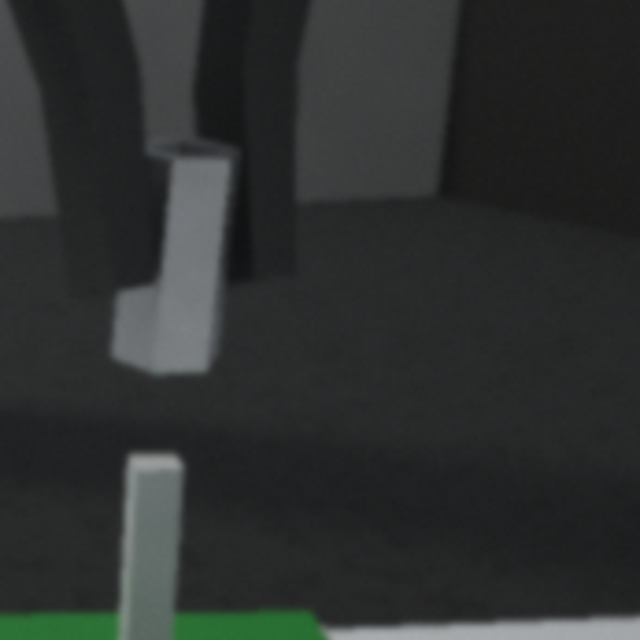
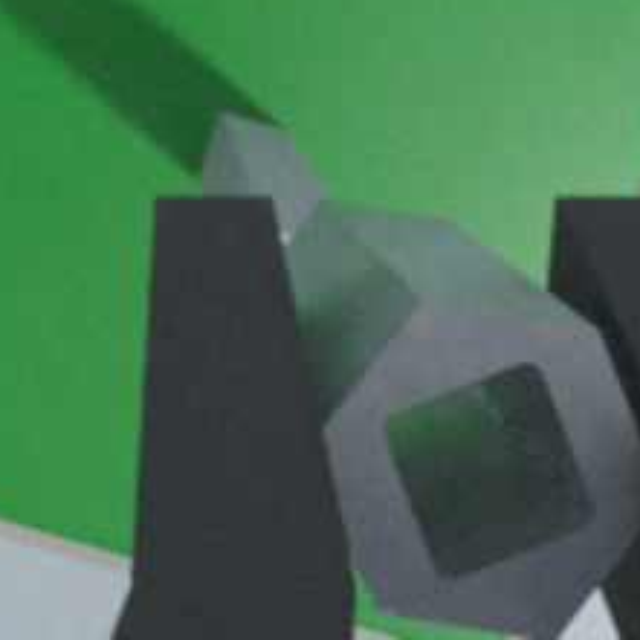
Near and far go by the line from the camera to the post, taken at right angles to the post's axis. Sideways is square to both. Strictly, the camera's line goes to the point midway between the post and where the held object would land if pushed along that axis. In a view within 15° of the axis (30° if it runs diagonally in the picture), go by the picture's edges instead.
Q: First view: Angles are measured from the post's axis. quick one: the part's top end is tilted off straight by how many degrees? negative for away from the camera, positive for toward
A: +4.8°
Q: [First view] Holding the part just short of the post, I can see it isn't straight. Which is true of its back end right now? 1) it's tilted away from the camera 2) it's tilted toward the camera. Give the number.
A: 2
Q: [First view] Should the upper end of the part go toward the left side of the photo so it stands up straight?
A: Yes
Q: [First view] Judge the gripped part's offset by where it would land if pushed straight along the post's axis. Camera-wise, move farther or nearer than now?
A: Farther
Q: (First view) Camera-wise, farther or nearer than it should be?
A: Nearer
